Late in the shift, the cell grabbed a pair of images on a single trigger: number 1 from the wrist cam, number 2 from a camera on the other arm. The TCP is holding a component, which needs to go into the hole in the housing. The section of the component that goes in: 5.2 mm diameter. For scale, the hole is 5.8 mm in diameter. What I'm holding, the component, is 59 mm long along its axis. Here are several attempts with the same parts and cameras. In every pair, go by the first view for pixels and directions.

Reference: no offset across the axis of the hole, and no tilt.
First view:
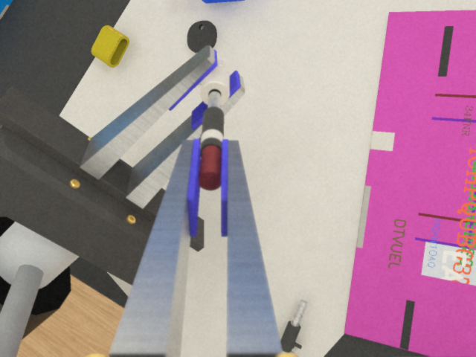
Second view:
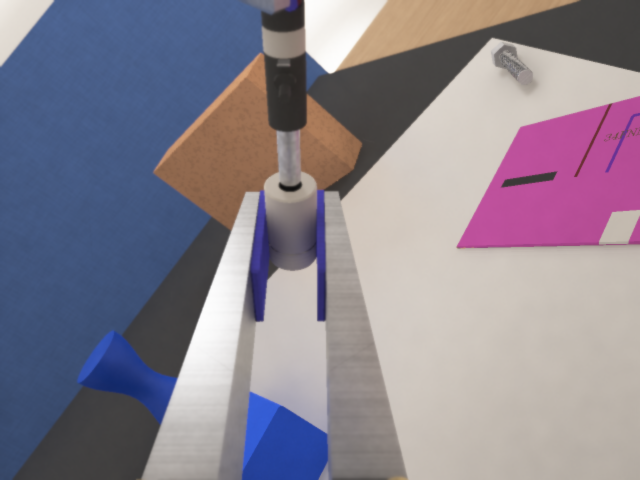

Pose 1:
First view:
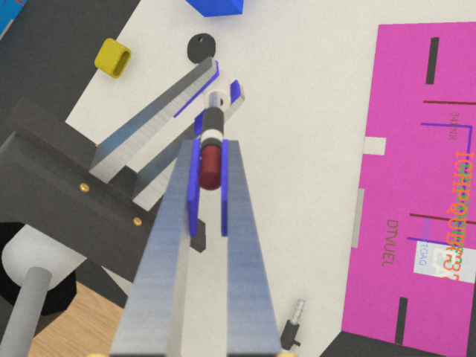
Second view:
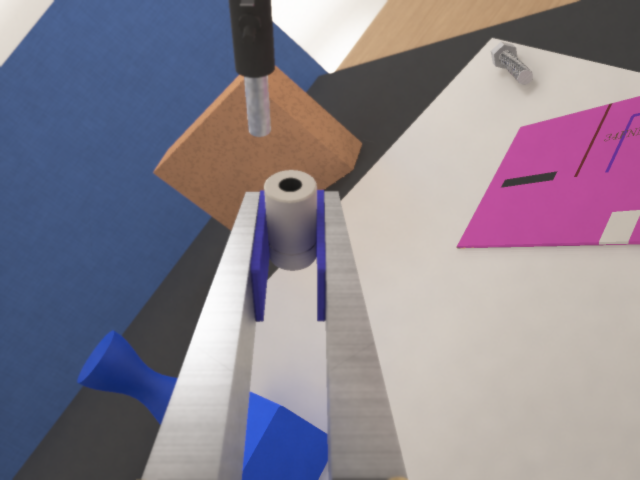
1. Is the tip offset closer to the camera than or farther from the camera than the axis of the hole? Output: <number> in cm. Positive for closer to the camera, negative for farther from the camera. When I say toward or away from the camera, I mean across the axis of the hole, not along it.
0.91

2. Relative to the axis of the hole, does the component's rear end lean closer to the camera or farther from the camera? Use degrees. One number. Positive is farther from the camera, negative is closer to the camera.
1

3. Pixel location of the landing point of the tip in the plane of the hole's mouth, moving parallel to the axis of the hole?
(215, 84)

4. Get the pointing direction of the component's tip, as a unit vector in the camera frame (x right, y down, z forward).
[-0.01, -0.63, 0.77]

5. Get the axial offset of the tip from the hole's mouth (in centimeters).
1.16

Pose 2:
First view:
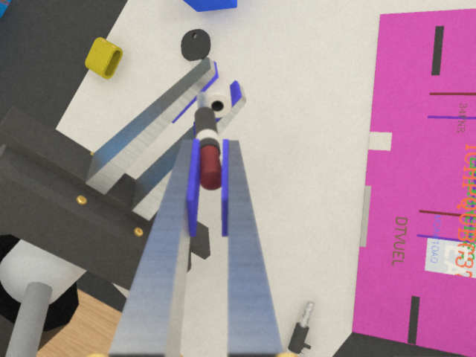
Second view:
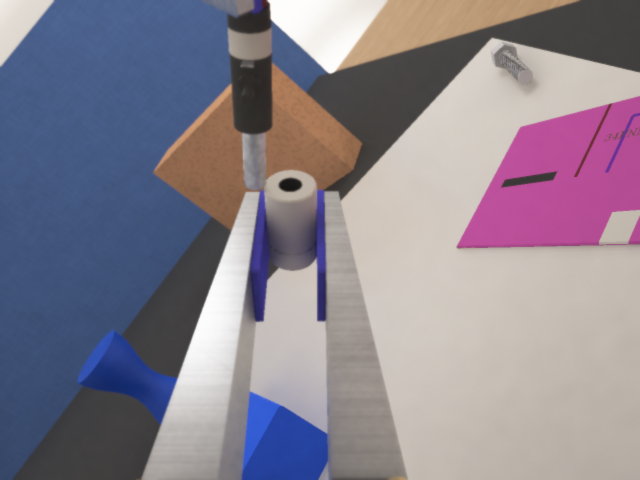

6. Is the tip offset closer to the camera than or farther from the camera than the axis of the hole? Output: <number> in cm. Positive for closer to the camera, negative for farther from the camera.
0.53

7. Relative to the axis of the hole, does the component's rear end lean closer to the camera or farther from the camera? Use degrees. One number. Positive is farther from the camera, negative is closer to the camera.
0

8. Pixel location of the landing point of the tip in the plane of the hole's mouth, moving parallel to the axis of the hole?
(202, 95)

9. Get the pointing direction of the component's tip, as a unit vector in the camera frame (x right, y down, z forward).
[-0.12, -0.63, 0.77]

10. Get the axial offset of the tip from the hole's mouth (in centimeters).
0.08

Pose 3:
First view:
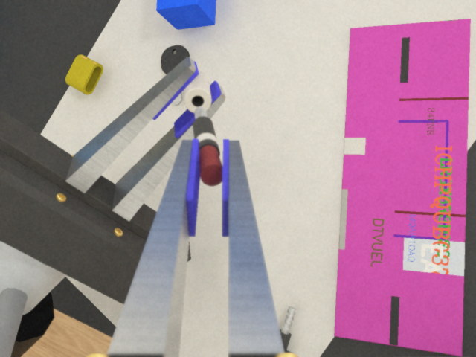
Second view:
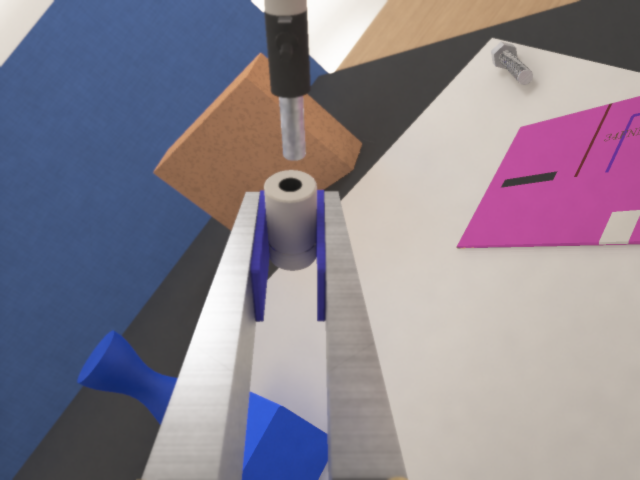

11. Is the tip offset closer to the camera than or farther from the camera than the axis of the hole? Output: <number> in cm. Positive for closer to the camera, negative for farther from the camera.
-0.12

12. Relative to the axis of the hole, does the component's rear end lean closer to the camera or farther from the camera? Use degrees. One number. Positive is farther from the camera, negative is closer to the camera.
-4

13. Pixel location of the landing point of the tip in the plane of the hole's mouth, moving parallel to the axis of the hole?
(199, 103)

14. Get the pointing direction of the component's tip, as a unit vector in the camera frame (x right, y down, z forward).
[-0.15, -0.50, 0.86]

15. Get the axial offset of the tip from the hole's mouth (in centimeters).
0.89
